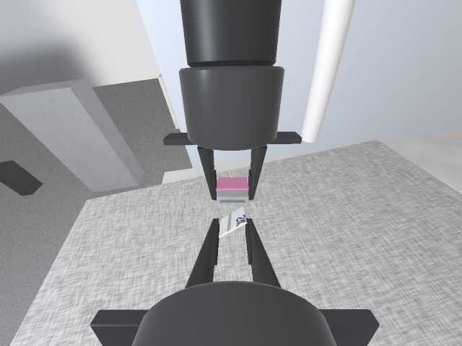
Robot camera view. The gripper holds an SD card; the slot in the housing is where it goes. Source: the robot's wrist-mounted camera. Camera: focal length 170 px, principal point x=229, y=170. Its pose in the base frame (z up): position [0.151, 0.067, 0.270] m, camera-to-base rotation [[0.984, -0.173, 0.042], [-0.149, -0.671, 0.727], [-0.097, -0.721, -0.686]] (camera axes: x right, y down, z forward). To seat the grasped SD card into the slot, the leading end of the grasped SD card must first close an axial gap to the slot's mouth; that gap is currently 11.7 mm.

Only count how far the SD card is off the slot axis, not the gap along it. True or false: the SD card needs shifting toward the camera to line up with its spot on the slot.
True
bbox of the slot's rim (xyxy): [219, 200, 245, 202]
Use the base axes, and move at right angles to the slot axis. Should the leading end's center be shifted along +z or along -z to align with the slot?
+z
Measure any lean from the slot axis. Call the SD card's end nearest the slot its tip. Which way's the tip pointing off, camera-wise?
Away from the camera.
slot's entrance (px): x=232, y=201
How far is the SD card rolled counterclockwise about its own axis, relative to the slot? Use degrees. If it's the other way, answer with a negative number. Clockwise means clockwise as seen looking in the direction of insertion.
30.6
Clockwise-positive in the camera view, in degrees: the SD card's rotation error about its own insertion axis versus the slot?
-30.6°
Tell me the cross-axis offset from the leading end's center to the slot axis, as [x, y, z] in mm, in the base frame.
[0.3, 1.7, 4.8]
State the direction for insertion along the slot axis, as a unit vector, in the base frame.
[0.12, 0.93, -0.35]
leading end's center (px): x=233, y=213
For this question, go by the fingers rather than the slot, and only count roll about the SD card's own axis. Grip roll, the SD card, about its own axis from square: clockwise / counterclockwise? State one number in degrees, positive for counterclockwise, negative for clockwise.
30.4
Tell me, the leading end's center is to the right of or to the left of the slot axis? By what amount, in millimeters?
right, 0.4 mm
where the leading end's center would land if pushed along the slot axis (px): x=233, y=205
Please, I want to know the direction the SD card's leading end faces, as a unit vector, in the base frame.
[0.10, 0.81, -0.58]
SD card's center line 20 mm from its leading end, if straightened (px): x=233, y=228
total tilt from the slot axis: 15.2°
